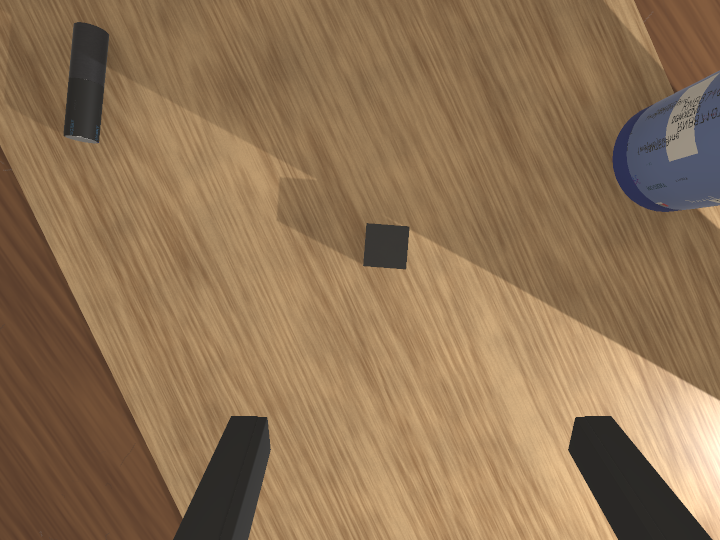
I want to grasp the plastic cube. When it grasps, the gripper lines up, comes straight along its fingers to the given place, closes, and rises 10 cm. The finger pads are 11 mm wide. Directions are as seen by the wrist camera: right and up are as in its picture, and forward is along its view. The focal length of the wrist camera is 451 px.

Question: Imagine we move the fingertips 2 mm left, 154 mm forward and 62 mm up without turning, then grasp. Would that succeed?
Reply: Yes
